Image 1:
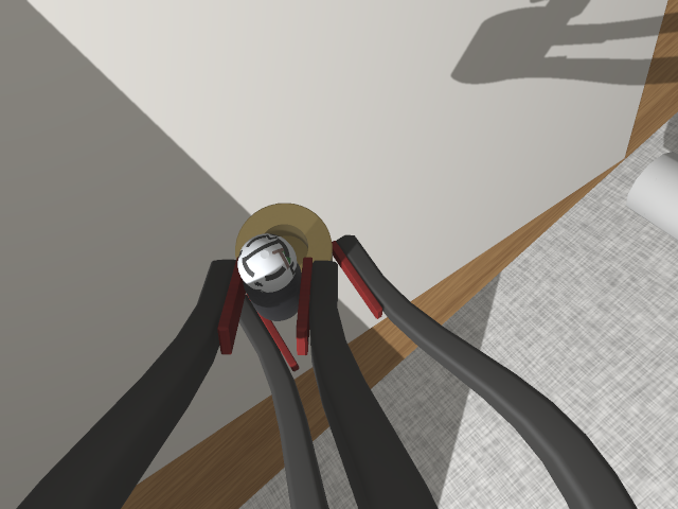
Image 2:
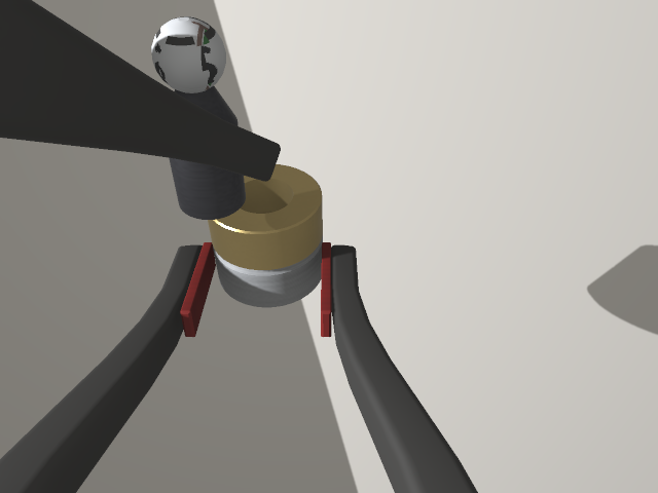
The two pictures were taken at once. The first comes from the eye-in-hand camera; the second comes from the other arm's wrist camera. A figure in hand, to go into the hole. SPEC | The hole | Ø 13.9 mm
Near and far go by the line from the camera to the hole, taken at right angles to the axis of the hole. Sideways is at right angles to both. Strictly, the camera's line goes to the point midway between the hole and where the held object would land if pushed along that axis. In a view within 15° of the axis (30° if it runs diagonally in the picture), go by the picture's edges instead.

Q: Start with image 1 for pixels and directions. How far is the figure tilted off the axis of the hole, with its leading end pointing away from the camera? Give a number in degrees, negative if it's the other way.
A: 0.6

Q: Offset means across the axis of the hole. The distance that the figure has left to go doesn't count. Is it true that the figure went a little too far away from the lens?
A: No
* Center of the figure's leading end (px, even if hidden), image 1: (278, 295)
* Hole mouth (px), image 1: (283, 247)
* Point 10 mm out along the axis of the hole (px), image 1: (280, 236)
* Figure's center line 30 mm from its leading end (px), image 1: (267, 263)
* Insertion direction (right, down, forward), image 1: [0.00, 0.29, 0.96]
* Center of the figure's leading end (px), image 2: (212, 200)
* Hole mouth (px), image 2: (263, 195)
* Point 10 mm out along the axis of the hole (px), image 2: (259, 158)
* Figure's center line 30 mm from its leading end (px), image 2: (190, 58)
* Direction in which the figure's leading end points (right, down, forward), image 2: [-0.01, 0.74, 0.67]
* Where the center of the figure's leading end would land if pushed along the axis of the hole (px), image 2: (218, 231)
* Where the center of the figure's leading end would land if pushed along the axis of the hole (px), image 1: (281, 302)
